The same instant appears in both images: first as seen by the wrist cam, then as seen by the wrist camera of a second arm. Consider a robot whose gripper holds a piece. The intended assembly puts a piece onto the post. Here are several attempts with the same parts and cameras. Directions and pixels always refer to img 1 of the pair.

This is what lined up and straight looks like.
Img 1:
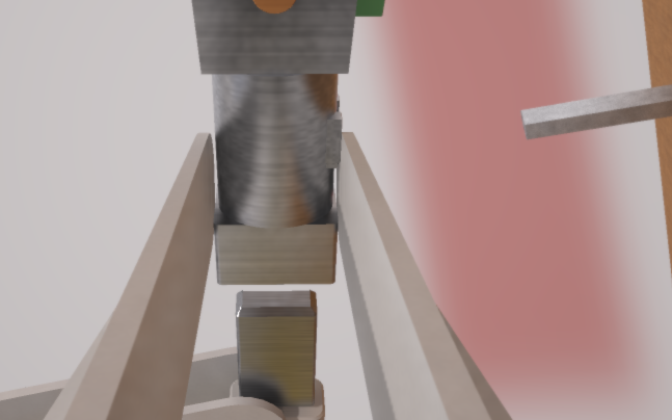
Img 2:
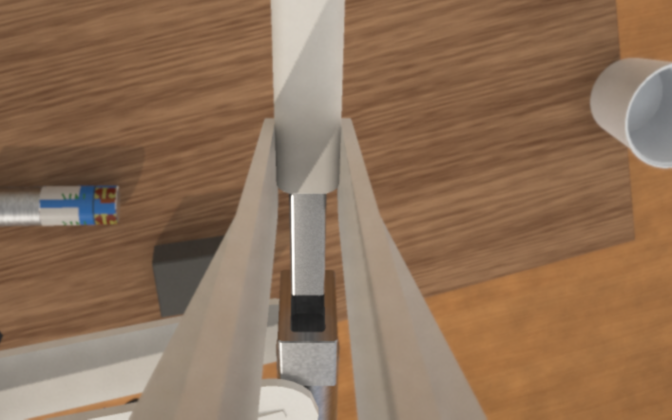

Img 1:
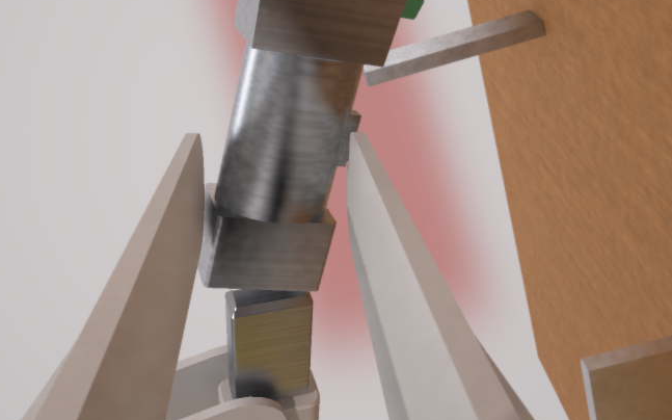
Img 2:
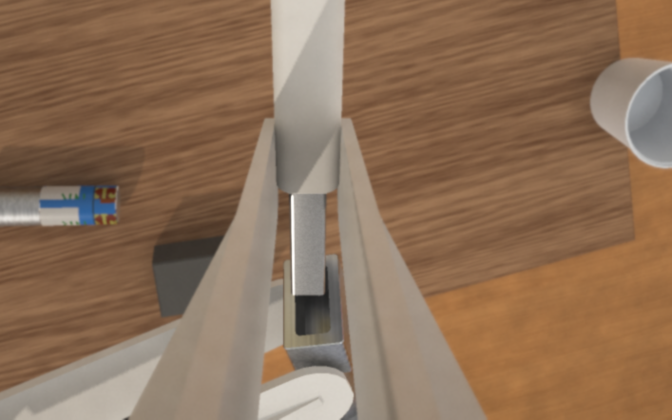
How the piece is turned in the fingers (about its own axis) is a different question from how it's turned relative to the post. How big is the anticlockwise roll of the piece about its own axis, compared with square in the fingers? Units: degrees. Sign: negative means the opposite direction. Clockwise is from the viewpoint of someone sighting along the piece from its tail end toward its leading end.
15
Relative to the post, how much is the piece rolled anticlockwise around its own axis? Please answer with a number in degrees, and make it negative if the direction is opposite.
0
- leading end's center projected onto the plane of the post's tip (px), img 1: (254, 292)

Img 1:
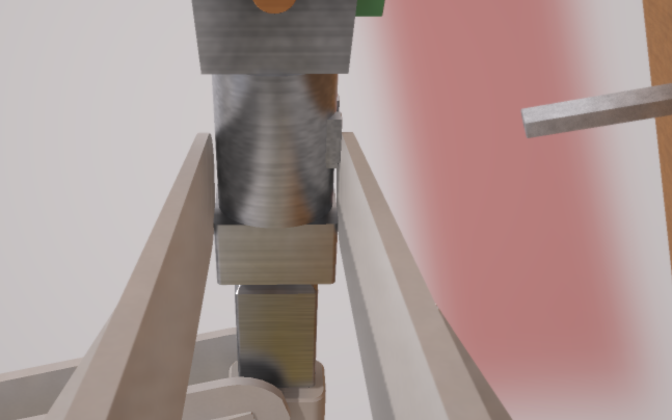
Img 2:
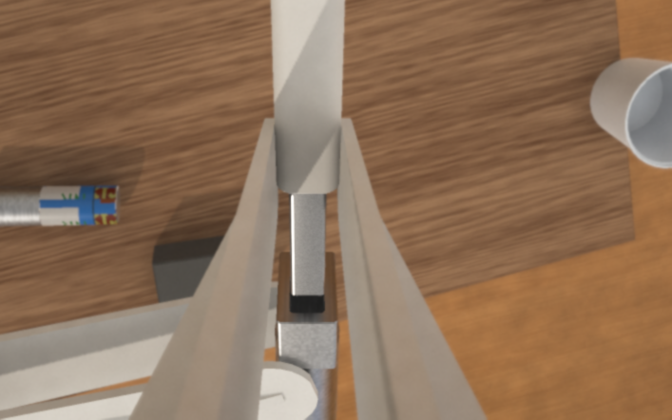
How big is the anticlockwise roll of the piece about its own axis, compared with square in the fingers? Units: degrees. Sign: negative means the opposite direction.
0
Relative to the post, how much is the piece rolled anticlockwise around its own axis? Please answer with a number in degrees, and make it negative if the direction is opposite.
0
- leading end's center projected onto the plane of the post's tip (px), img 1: (276, 276)

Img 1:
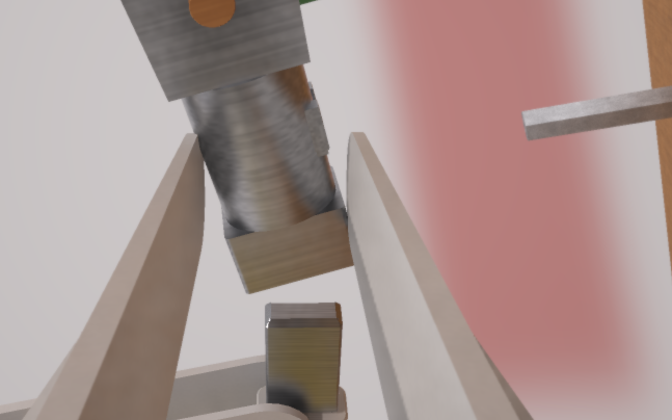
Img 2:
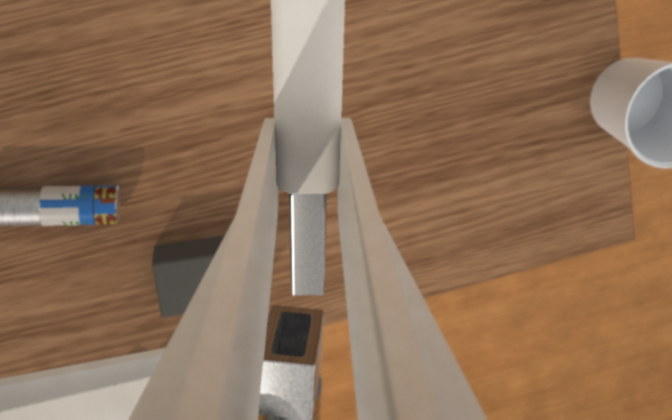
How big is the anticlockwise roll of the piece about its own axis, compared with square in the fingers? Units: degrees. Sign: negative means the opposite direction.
7
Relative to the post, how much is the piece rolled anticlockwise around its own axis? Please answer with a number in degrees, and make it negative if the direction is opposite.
7
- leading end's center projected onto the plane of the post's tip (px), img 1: (297, 323)
